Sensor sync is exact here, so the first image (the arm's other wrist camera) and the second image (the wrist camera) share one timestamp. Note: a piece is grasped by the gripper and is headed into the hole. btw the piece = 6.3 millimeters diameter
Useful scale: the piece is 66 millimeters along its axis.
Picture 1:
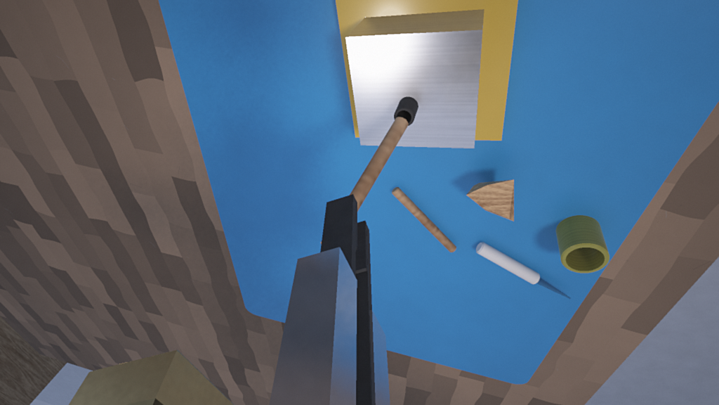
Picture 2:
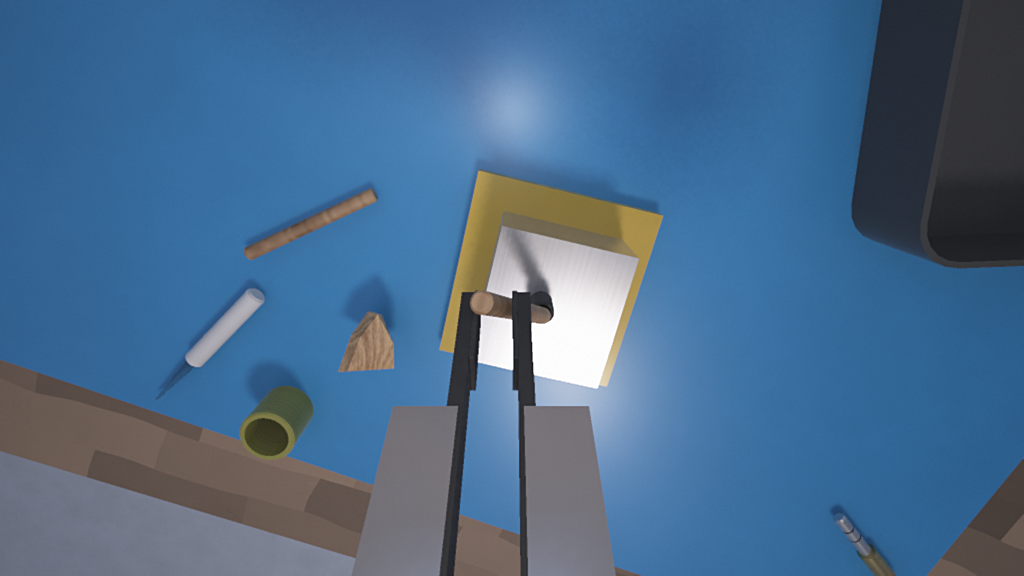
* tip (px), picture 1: (402, 120)
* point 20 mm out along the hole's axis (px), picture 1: (395, 139)
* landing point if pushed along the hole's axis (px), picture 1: (403, 117)
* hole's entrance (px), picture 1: (403, 117)
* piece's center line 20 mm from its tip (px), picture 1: (381, 156)
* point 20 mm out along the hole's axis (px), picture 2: (545, 333)
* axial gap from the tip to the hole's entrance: 3.3 mm
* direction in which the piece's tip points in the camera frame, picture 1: [0.48, -0.81, 0.33]
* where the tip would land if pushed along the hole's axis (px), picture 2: (542, 312)
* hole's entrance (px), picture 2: (542, 312)
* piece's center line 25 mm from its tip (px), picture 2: (524, 312)
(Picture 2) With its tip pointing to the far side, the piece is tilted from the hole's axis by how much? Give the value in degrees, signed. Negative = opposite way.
+26
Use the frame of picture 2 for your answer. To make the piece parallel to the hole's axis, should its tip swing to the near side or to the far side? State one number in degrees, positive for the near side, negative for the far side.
+26
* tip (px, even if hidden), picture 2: (542, 316)
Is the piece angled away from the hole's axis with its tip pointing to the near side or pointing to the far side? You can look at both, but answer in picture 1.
near side
